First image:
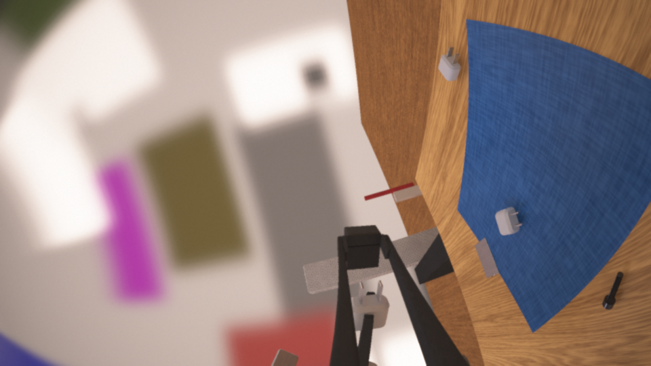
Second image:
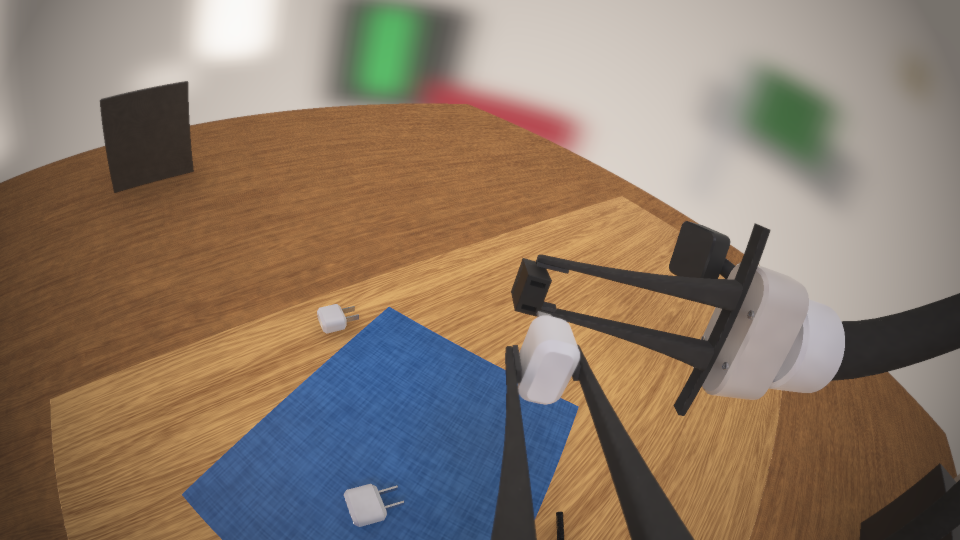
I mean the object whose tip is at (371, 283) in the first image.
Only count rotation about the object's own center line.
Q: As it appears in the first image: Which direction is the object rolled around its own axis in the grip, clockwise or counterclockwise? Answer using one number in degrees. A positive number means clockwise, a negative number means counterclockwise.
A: -17
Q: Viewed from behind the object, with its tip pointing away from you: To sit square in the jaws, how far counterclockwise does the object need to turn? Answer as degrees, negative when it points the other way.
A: 17
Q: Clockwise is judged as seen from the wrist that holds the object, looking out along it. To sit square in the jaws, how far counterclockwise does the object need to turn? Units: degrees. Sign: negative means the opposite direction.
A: 17
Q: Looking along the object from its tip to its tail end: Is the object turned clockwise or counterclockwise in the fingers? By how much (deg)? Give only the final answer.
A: 17° counterclockwise
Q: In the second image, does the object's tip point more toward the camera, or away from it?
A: Away
